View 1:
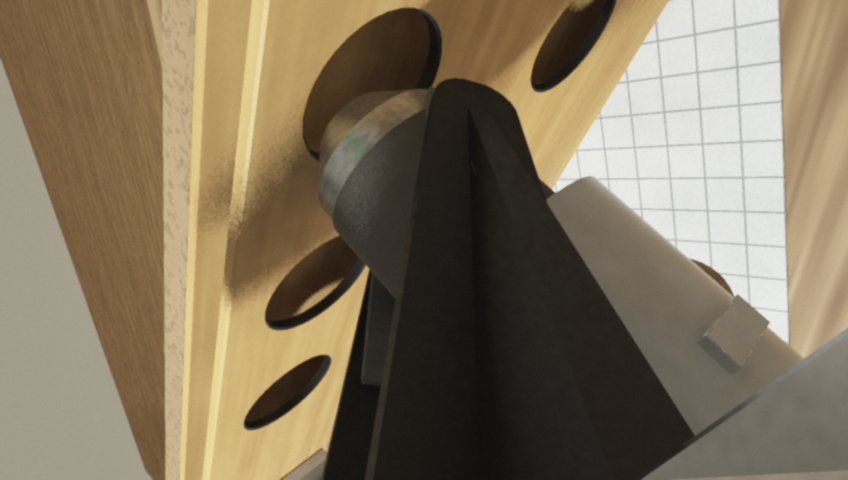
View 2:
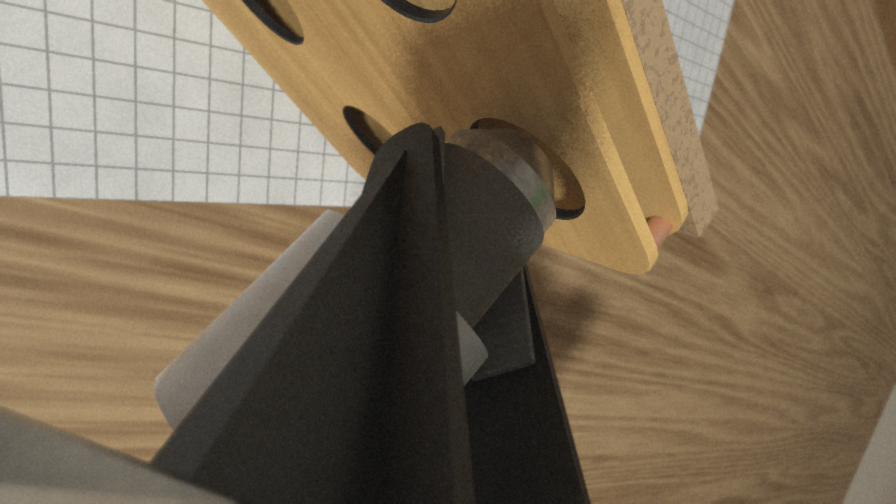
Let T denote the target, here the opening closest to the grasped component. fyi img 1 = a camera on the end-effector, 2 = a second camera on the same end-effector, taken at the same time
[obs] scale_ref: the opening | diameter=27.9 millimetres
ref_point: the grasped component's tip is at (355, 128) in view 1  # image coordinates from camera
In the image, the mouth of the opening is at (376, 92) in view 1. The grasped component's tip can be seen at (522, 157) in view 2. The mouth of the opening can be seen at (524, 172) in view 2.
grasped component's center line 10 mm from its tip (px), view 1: (396, 169)
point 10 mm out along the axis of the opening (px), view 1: (419, 129)
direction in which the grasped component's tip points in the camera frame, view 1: [-0.66, -0.68, 0.30]
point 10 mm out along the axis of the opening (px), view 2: (494, 207)
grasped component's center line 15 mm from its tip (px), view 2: (472, 212)
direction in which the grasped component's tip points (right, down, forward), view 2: [0.65, -0.72, 0.25]
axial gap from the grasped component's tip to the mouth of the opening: 0.9 mm
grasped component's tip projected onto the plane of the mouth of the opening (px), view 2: (525, 154)
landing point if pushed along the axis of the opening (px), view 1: (352, 125)

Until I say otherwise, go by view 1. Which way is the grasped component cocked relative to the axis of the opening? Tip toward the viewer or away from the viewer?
toward

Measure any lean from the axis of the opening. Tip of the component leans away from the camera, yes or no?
No

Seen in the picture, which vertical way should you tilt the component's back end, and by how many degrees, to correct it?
Up, 2°

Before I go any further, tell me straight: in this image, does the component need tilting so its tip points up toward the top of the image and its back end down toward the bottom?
No
